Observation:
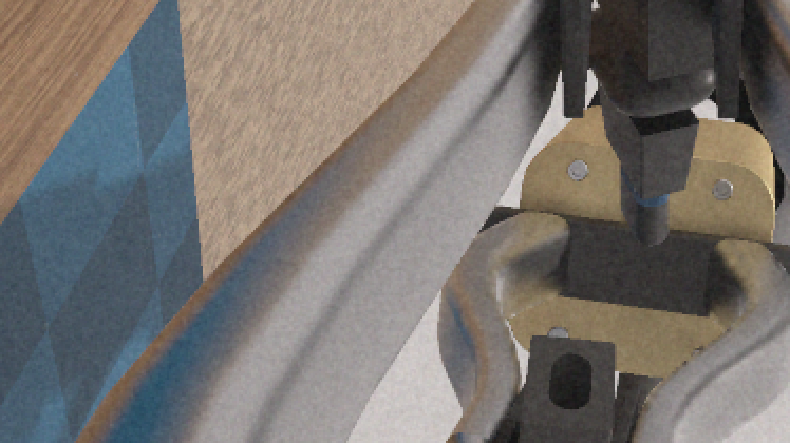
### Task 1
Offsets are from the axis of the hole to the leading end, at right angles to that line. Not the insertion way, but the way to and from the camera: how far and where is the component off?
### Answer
1.1 mm too far from the camera

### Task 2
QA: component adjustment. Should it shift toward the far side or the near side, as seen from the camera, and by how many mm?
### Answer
Near side, 1.1 mm

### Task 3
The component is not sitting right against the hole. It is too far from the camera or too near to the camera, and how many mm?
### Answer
Too far from the camera, by 1.1 mm.

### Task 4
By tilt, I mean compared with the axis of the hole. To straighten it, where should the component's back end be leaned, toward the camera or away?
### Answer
It should be leaned away from the camera.

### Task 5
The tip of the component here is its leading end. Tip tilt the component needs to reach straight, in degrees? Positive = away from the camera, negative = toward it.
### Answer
-6°

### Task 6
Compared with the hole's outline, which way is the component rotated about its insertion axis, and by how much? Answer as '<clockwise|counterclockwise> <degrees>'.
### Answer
counterclockwise 21

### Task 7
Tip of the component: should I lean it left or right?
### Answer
Left.

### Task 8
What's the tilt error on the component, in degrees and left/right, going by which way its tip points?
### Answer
7° right

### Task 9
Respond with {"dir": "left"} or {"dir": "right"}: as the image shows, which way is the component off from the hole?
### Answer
{"dir": "right"}

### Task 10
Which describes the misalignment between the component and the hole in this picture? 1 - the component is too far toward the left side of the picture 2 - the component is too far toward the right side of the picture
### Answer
2
